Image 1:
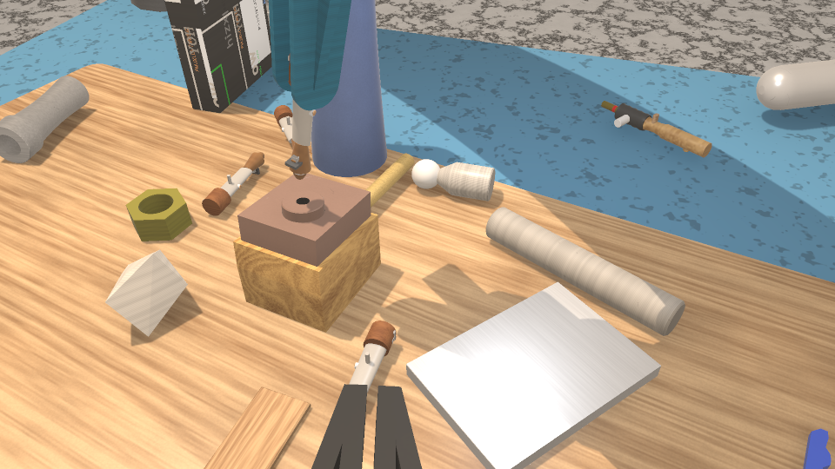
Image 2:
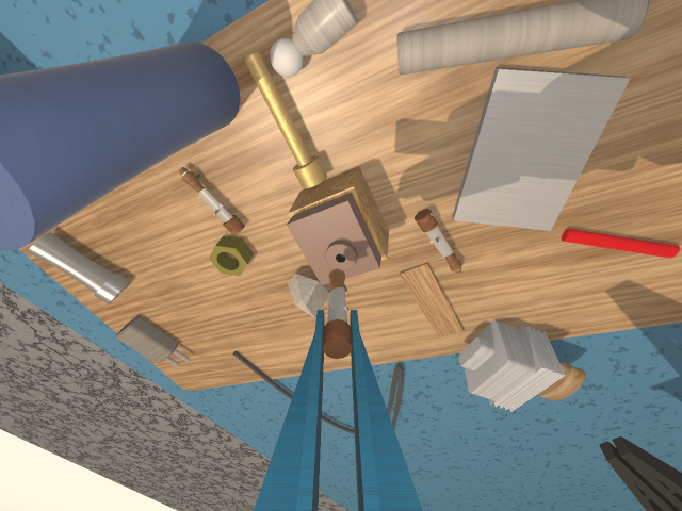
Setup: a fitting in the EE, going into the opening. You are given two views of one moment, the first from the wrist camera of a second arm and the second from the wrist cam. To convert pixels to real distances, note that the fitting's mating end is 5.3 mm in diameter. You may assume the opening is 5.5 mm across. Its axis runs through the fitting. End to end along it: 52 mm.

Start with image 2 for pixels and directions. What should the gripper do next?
Swing the fitting's back end 10.5° to the left and 3.8° away from the viewer, pivoting on its tip. Shift the fitting 0.5 mm to the left and 0.6 mm toward the viewer. Then guide it straight in.
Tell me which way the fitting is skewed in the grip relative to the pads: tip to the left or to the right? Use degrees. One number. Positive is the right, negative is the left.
0.0
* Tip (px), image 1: [299, 177]
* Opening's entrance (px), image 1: [302, 201]
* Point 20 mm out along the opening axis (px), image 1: [299, 157]
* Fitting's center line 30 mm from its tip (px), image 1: [302, 112]
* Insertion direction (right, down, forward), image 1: [-0.04, 0.81, 0.58]
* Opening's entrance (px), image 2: [340, 258]
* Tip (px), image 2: [337, 271]
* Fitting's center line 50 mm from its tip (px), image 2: [337, 344]
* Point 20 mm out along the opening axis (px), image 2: [333, 279]
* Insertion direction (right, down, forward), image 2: [0.18, -0.52, 0.83]
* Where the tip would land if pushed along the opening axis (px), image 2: [341, 259]
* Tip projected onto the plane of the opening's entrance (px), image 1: [301, 201]
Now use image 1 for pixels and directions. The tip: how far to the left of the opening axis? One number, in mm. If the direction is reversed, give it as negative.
+0.5
